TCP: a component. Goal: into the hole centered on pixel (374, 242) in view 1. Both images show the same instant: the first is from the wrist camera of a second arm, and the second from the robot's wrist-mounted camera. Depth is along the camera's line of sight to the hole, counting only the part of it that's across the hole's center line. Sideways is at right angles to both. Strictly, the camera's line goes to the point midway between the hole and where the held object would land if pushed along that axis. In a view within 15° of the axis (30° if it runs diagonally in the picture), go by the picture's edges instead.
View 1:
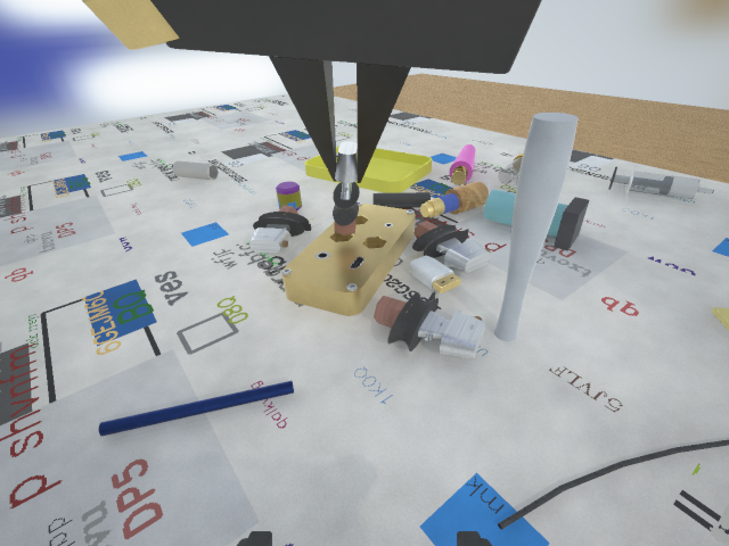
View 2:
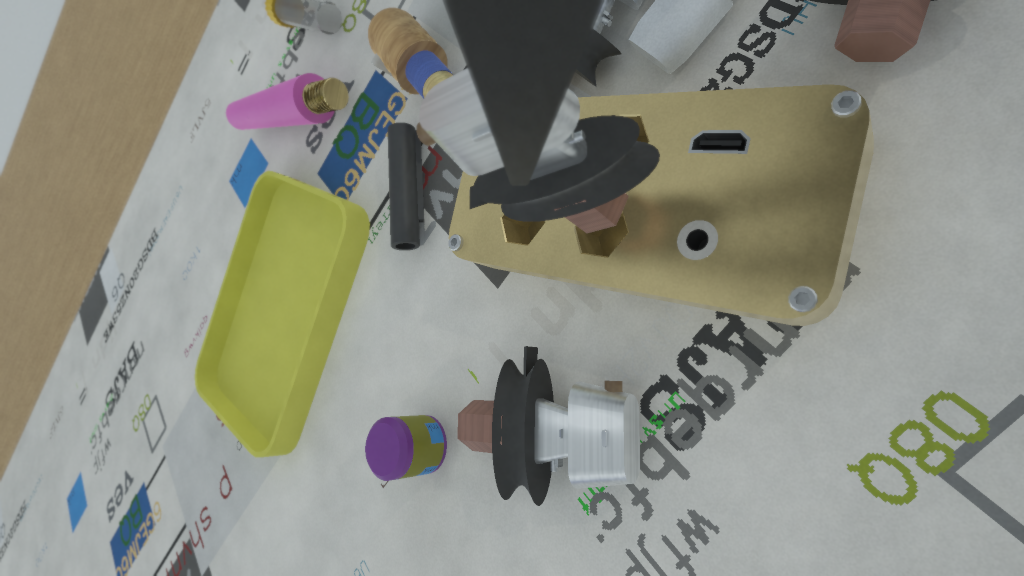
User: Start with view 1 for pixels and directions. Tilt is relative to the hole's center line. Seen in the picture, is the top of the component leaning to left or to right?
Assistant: right
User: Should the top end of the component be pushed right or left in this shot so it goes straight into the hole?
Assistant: Left.
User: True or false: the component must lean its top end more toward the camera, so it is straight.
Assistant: False
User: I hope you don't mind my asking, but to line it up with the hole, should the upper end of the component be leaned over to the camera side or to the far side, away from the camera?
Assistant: Far side
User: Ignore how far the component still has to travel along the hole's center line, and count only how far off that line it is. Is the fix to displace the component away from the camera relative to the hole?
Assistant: No
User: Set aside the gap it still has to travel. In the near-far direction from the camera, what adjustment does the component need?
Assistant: Move it nearer the camera.
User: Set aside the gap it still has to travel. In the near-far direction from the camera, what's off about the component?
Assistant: It's too far from the camera.
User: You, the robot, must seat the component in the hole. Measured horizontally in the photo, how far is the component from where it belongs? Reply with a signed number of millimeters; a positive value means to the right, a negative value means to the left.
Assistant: -21.5 mm
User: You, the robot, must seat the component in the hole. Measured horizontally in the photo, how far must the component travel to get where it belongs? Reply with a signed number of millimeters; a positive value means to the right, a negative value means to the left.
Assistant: +21.5 mm
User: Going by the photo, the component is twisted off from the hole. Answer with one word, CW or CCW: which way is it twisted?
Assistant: CCW
